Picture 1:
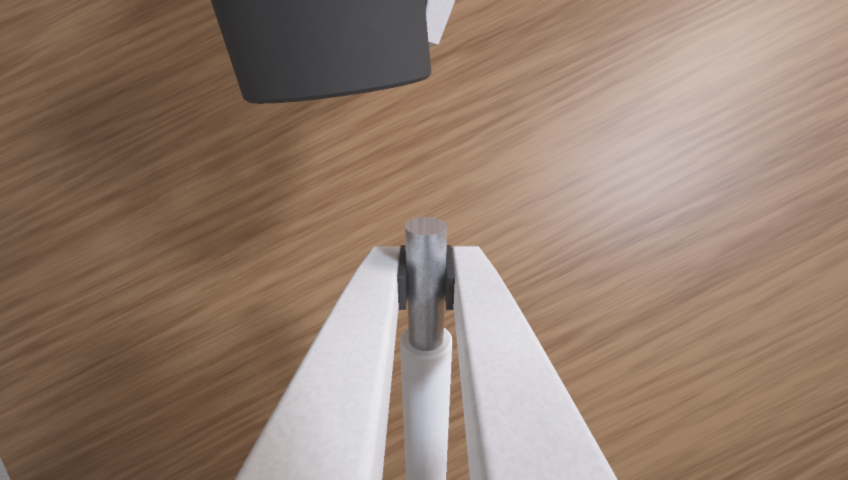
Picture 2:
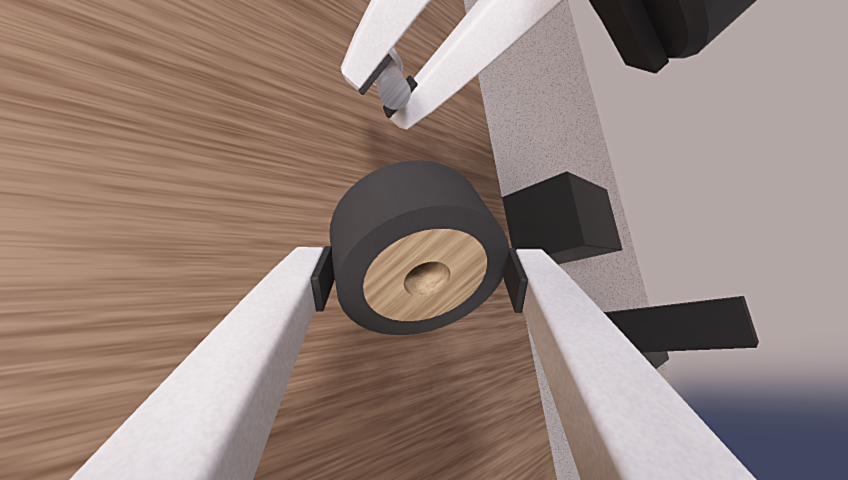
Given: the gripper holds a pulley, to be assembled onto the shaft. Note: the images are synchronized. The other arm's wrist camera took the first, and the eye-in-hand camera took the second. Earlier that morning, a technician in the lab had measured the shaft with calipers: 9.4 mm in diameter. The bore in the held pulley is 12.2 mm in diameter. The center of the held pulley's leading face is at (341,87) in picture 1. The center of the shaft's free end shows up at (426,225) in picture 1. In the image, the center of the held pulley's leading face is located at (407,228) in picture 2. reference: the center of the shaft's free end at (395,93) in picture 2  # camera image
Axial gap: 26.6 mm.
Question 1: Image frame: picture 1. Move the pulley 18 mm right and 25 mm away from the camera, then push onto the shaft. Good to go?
No. That move goes the wrong way. Swing the pulley's tail end 6° right, pivoting on its leading end. Shift the pulley 18 mm right and 25 mm toward the camera. Then guide it straight on.
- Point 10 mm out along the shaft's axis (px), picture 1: (426,182)
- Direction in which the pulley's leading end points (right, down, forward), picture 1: [0.11, 0.87, 0.49]
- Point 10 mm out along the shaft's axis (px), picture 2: (399,103)
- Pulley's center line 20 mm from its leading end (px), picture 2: (426,276)
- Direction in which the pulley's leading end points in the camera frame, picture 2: [-0.27, -0.64, 0.72]
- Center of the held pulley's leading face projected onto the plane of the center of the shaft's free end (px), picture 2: (396,185)
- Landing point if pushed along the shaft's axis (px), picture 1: (351,191)
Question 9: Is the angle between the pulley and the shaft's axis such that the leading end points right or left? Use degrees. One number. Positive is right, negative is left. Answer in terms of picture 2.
-4
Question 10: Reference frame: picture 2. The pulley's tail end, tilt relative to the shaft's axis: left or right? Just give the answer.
Right
